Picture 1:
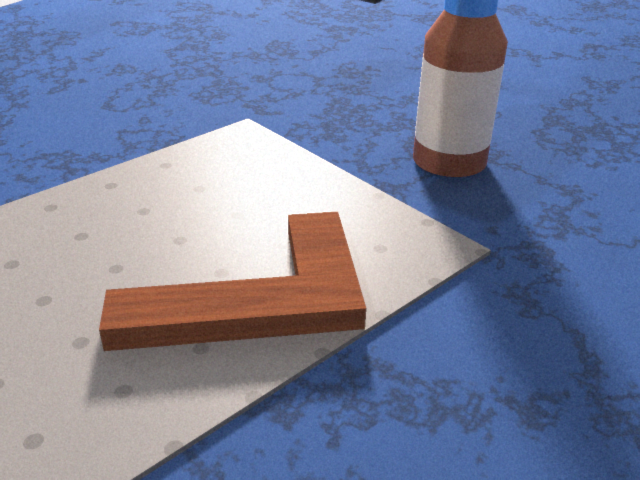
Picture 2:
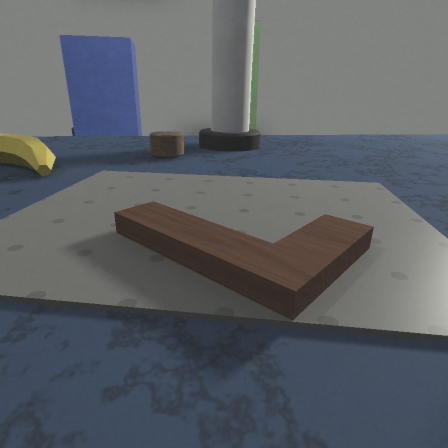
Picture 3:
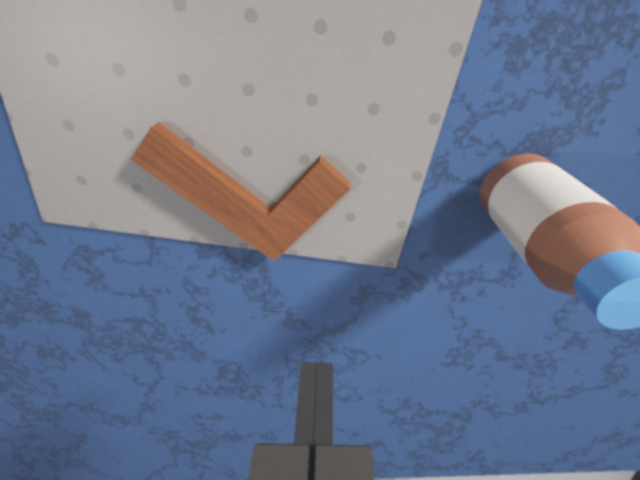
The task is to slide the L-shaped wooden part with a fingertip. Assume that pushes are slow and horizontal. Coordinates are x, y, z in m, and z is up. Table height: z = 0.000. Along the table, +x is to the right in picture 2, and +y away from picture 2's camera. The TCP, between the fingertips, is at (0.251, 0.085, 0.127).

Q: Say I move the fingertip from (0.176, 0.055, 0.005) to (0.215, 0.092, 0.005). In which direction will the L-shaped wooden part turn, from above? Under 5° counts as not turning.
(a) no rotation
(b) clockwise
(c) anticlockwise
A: c
